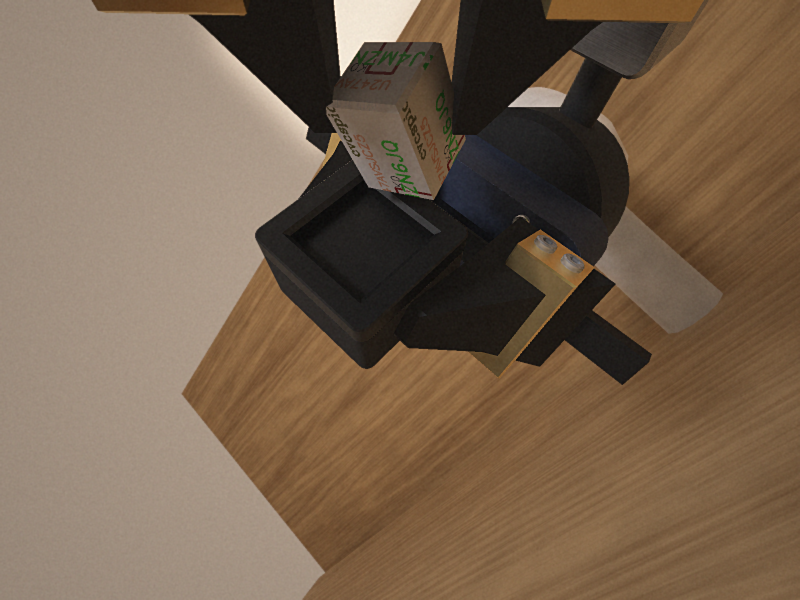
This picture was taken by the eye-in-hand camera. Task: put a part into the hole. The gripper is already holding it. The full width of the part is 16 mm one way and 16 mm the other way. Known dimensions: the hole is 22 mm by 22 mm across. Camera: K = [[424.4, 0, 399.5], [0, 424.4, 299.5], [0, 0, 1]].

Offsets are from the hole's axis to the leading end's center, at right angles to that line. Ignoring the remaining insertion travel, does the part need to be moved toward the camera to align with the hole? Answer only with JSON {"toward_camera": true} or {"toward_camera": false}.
{"toward_camera": true}
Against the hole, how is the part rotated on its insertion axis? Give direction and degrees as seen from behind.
Anticlockwise 16°
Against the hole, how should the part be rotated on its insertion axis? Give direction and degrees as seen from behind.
Clockwise 16°
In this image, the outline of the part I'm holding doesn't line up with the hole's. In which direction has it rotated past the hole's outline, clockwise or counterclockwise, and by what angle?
Counterclockwise, 16°.
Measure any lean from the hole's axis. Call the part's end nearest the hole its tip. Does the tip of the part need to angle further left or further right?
Further left
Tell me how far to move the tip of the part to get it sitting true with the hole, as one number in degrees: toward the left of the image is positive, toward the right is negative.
20°
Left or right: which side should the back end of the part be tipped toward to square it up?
Right
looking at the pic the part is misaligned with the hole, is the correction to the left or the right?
to the left
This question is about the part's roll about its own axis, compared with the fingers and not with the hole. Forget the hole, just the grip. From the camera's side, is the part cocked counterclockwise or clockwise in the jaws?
clockwise
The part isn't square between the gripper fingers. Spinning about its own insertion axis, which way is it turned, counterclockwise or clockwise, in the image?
clockwise
